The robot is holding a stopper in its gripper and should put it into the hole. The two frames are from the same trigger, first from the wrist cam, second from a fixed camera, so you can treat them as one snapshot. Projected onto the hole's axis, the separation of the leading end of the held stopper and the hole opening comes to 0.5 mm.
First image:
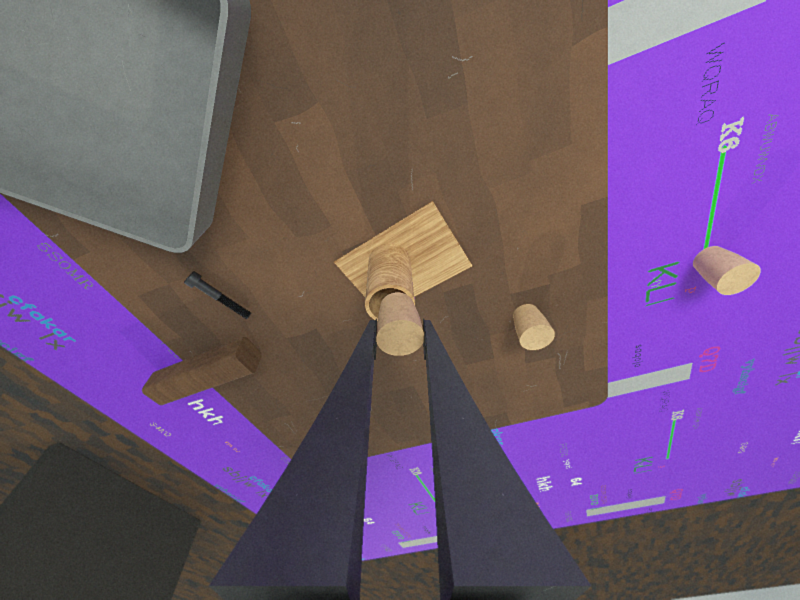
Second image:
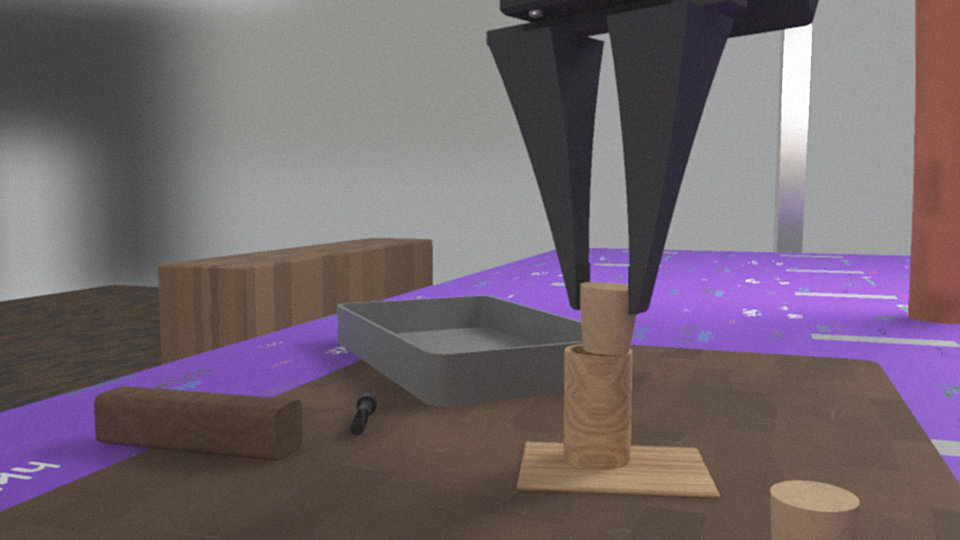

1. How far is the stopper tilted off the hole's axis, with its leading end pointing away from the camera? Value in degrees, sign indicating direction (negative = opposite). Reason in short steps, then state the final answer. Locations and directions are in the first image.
Leading end at [397, 306]
20 mm back along its center line: [399, 332]
If it were straight, that would be at [397, 332]
The difference has a component of 0.4 px nearer to the camera
At about 1.59 px/mm, that's 0.4 / 1.59 = 0.3 mm
Its rear end leans asin(0.3 / 20) = 1° that way, so its leading end points further from the camera
So: 1
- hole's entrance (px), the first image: [390, 305]
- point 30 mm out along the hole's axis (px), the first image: [390, 347]
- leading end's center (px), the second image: [606, 349]
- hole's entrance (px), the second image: [598, 350]
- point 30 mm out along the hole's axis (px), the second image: [599, 271]
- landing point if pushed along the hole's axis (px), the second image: [606, 351]
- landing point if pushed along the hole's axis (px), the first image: [397, 305]
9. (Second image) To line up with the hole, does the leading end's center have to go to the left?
yes
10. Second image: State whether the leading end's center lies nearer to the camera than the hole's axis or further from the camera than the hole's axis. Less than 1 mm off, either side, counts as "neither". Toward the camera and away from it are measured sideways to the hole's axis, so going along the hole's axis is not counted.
nearer
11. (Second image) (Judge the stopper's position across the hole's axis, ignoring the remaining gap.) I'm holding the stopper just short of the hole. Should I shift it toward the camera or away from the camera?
I should shift it away from the camera.
